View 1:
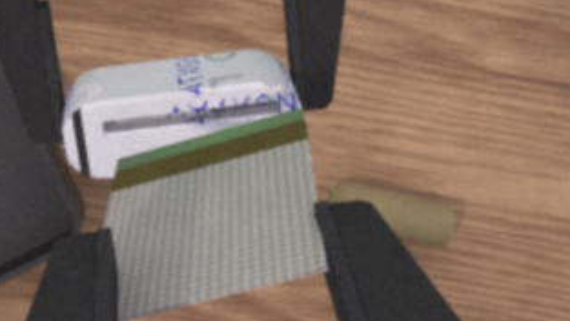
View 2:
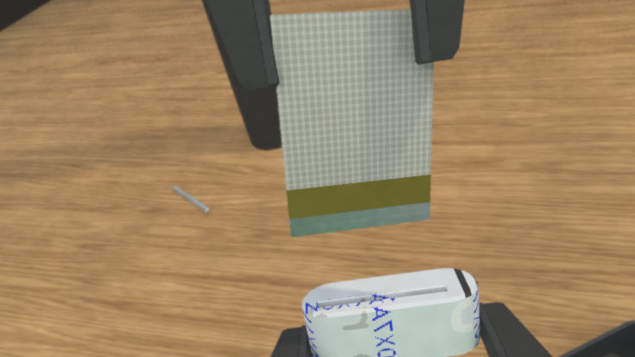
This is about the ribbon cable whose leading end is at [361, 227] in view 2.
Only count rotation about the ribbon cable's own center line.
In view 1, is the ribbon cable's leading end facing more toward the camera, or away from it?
away
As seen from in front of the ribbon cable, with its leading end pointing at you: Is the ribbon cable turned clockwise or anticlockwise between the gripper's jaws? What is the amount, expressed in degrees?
12 deg clockwise
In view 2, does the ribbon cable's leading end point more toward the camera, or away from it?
away
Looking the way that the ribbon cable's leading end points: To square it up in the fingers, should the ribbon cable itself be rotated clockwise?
yes
